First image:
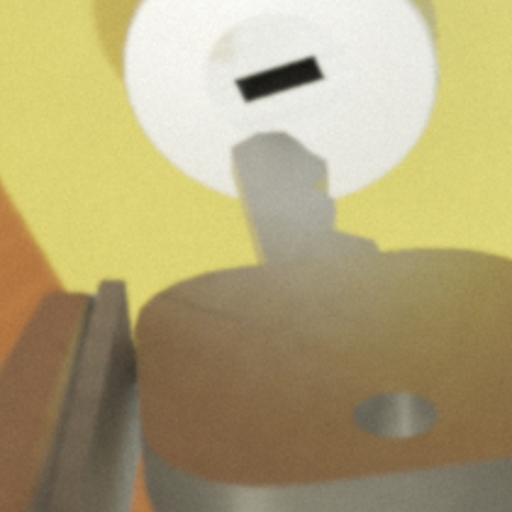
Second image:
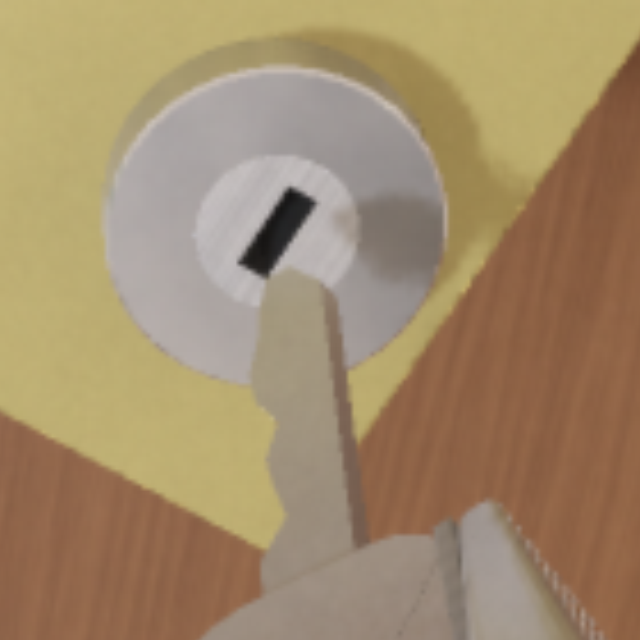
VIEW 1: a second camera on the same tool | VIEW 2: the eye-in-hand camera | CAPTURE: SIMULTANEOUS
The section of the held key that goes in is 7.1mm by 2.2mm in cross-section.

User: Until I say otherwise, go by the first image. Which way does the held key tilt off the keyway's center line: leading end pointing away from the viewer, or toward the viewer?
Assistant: Away
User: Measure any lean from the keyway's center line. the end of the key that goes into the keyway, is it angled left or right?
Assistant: left
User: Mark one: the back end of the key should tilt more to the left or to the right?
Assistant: left
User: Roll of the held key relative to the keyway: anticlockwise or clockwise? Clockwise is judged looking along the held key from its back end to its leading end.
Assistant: Clockwise
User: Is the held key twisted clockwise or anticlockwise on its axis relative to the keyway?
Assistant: Clockwise
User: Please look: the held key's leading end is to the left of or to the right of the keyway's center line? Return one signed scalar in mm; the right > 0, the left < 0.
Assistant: 0
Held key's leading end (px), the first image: [270, 144]
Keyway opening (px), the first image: [279, 79]
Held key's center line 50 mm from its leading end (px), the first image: [417, 496]
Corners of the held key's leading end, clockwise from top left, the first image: [257, 132], [283, 129], [284, 156], [258, 158]
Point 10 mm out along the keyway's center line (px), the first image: [269, 145]
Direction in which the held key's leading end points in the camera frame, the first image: [-0.18, -0.16, 0.97]
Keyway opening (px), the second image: [277, 232]
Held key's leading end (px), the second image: [285, 280]
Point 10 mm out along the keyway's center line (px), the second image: [289, 285]
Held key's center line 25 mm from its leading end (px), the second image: [315, 560]
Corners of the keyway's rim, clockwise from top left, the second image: [288, 184], [318, 201], [266, 279], [236, 262]
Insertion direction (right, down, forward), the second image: [-0.09, -0.24, 0.97]
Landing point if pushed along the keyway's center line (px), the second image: [274, 230]
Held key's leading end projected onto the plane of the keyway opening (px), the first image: [280, 81]
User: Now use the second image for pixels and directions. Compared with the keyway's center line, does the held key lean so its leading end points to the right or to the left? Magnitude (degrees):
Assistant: Right, 5°
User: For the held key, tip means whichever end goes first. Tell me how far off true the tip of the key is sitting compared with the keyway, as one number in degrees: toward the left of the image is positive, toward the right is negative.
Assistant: -5°
